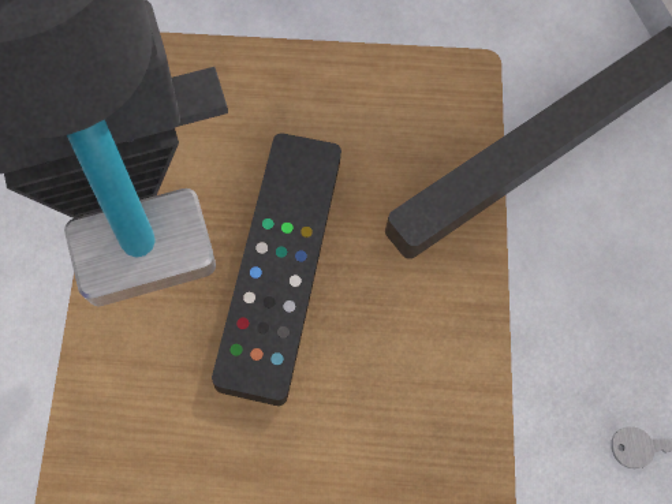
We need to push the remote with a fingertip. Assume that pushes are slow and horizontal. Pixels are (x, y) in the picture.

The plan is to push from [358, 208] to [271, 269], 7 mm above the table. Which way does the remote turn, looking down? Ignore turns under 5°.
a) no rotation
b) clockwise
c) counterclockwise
c
